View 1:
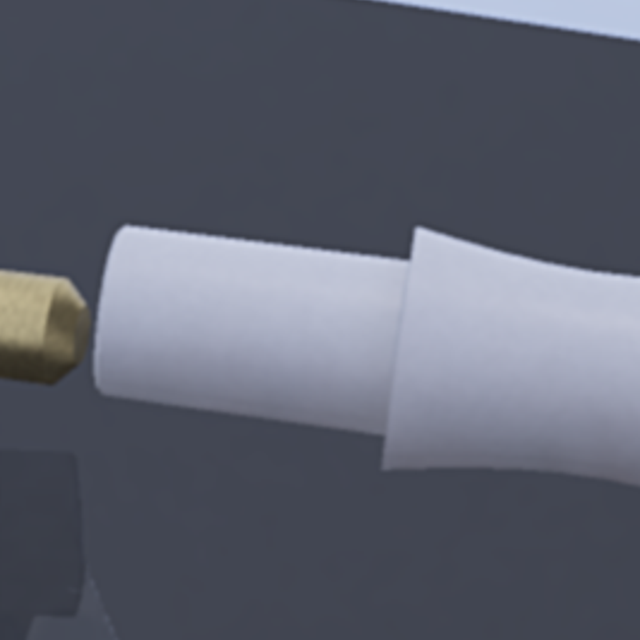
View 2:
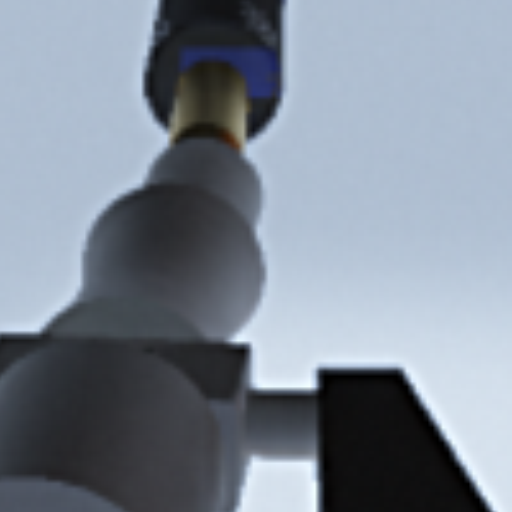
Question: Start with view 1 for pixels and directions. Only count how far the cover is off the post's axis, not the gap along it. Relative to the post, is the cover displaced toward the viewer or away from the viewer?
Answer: Toward the viewer
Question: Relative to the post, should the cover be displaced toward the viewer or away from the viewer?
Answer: Away from the viewer
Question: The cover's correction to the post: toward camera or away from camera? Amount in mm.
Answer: Away from camera, 0.9 mm.
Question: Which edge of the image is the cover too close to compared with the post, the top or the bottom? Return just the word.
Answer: top
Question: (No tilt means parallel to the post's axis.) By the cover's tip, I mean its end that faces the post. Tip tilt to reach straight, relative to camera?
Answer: 6.0° away from the camera.
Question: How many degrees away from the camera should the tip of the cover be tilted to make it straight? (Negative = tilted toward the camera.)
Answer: 6.0°
